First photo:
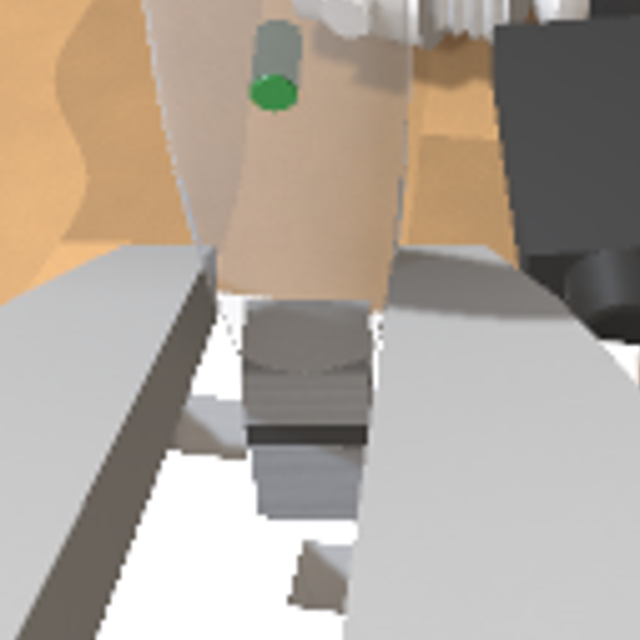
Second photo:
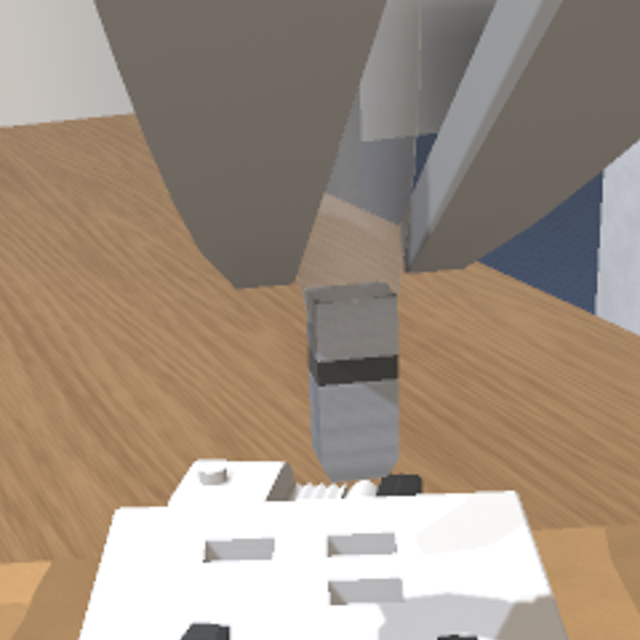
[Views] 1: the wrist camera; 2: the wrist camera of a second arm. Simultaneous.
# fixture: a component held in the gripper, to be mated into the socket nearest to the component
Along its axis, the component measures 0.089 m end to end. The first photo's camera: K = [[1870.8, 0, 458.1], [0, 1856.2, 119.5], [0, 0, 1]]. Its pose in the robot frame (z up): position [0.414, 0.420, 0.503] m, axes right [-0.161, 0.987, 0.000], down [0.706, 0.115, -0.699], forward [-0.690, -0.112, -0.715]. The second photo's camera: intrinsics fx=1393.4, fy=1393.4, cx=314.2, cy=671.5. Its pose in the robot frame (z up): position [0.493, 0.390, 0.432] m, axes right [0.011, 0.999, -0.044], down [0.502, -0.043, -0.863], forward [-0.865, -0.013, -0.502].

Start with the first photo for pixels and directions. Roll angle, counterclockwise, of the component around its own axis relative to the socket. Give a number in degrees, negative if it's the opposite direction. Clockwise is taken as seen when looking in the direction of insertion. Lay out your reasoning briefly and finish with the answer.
Across its bottom, its midline runs from (278, 496) to (360, 497)
Matched to the socket, that would run from (279, 491) to (359, 502)
So it's rolled about 9° counterclockwise
=> 9
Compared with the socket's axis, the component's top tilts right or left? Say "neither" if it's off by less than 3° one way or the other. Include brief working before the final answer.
Bottom at (319, 496)
50 mm back along its center line: (283, 87)
If it were straight, that would be at (279, 86)
The difference has a component of 3.9 px right
At about 14.98 px/mm, that's 3.9 / 14.98 = 0.3 mm
Its top leans asin(0.3 / 50) = 0° that way
=> neither
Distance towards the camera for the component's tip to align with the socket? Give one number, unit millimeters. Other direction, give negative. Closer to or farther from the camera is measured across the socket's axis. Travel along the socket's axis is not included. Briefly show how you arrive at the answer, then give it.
The first photo: bottom at (319, 496), socket at (346, 579)
The second photo: bottom at (355, 472), socket at (366, 591)
Let g be the gap along the axis, d the offset away from the first photo's camera, and s the offset to the right in the first photo
s ≈ -1.8 mm
In the first photo it looks 7.2 mm out along the axis: 0.51 g + 0.86 d + 0.01 s = 7.2
In the second photo it looks 15.1 mm out along the axis: 0.89 g + 0.43 d + 0.14 s = 15.1
Solving: g = 18.5 mm, d = -2.6 mm
=> -2.6
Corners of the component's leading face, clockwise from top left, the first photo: (280, 471), (361, 472), (359, 522), (276, 522)
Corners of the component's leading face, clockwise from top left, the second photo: (324, 467), (378, 462), (386, 477), (331, 482)
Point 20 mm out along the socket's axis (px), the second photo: (362, 451)
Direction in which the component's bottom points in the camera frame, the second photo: [0.04, 0.86, 0.50]
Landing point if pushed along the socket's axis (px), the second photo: (359, 601)
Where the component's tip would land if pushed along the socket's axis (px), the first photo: (330, 605)
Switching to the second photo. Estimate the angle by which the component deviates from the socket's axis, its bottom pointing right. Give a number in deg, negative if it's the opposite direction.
0
